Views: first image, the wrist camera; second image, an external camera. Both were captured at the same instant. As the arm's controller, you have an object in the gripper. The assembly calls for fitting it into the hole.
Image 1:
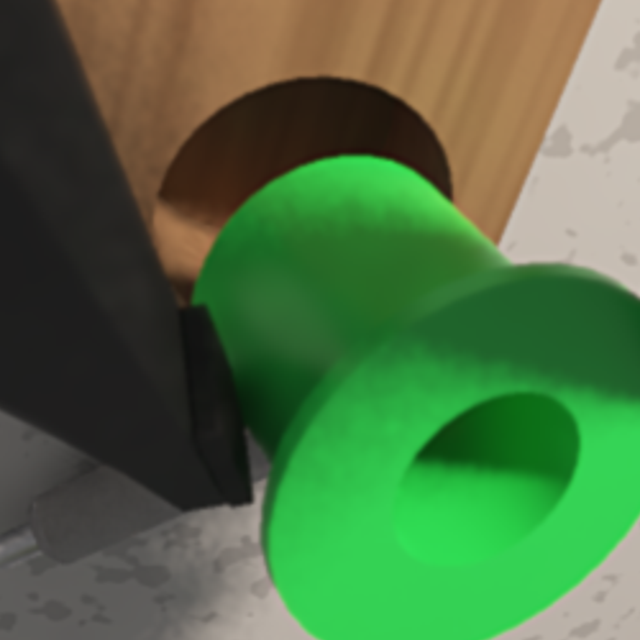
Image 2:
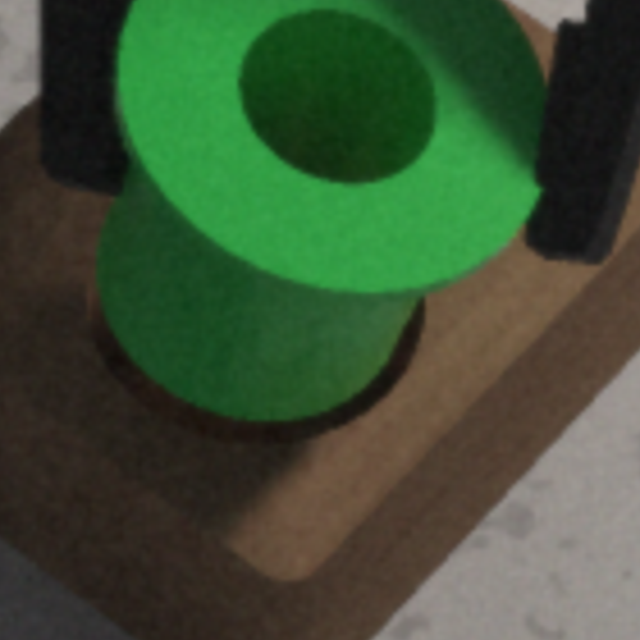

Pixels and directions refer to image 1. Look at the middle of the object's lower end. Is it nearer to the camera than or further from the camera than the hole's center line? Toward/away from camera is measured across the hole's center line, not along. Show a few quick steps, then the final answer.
Image 1: leading end at x=328, y=288, hole at x=307, y=217
Image 2: leading end at x=250, y=281, hole at x=256, y=299
Let g be the gap along the axis, d the offset away from image 1's camera, and s the offset to the right in image 1
s ≈ -0.8 mm
In image 1 it looks 7.2 mm out along the axis: 0.54 g + 0.84 d = 7.2
In image 2 it looks 1.5 mm out along the axis: 0.54 g - 0.84 d + 0.02 s = 1.5
Solving: g = 8.1 mm, d = 3.4 mm
Answer: further

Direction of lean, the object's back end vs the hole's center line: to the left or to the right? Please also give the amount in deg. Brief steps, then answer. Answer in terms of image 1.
Leading end at x=328, y=288
30 mm back along its center line: x=478, y=468
If it were straight, that would be at x=413, y=491
The difference has a component of 69.2 px to the right
At about 12.31 px/mm, that's 69.2 / 12.31 = 5.6 mm
Its back end leans asin(5.6 / 30) = 11° that way, so its leading end points to the left
Answer: right, 11°
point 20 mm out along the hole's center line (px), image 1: x=355, y=329
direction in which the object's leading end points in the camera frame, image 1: [-0.44, -0.51, 0.74]
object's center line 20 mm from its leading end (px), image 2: x=304, y=167
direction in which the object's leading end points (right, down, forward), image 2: [-0.29, 0.55, 0.78]
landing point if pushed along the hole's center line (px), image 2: x=245, y=330
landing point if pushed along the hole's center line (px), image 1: x=311, y=245

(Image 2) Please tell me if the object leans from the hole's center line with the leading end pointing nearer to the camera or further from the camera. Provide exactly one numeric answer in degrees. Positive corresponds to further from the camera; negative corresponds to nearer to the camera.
2
